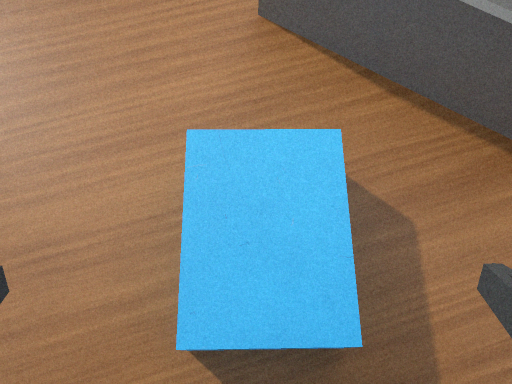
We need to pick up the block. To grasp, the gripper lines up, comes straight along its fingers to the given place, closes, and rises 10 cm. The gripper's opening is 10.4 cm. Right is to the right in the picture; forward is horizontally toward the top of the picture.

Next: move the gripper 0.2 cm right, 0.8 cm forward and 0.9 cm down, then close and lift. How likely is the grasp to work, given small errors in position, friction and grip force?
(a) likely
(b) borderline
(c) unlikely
b
